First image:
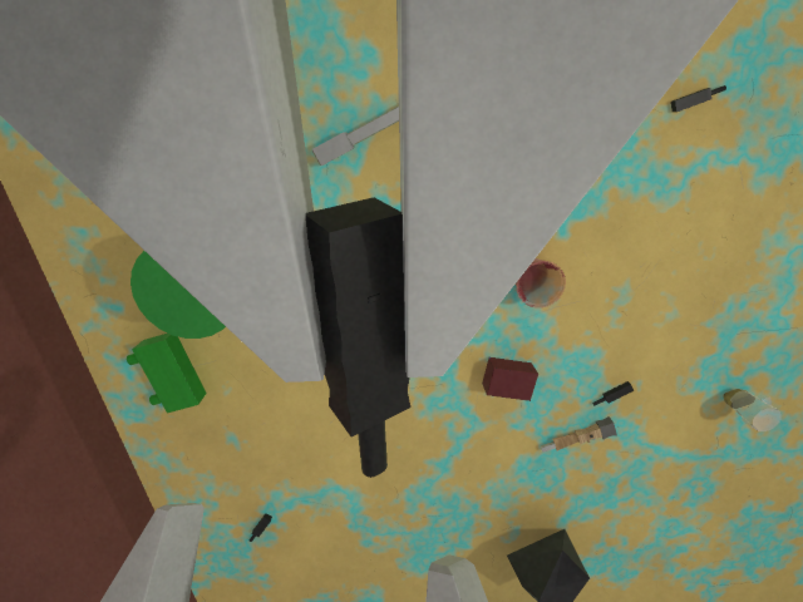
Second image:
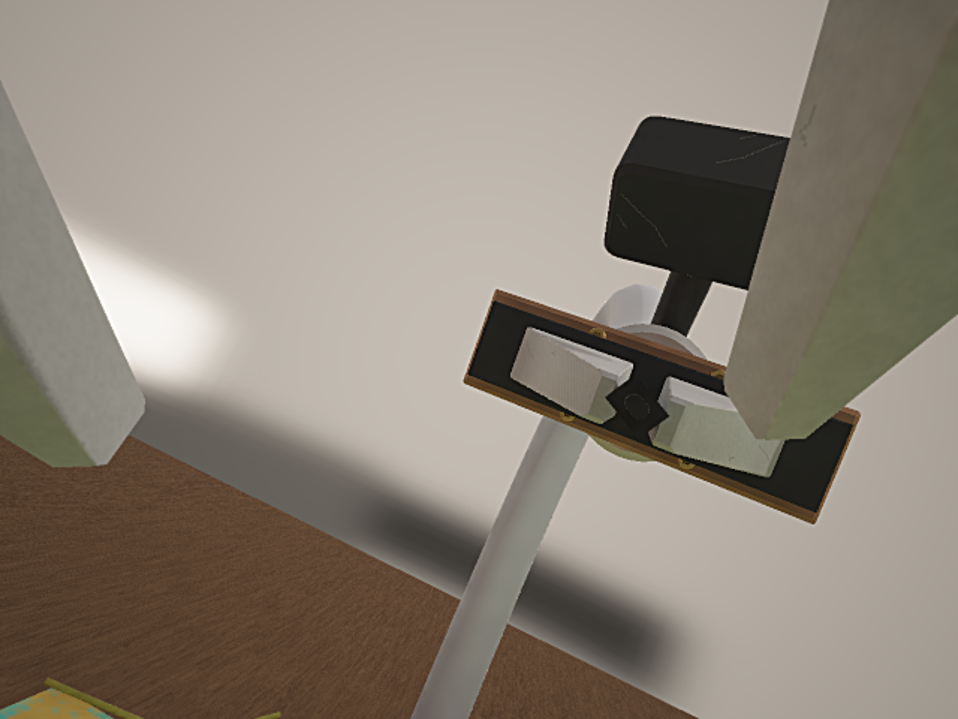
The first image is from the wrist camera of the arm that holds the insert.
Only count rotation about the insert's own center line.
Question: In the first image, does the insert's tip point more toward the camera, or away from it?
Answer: away
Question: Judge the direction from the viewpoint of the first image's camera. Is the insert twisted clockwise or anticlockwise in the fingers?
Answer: anticlockwise
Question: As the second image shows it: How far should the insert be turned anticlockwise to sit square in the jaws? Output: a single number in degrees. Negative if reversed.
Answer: 31
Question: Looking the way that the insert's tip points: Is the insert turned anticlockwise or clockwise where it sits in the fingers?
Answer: anticlockwise
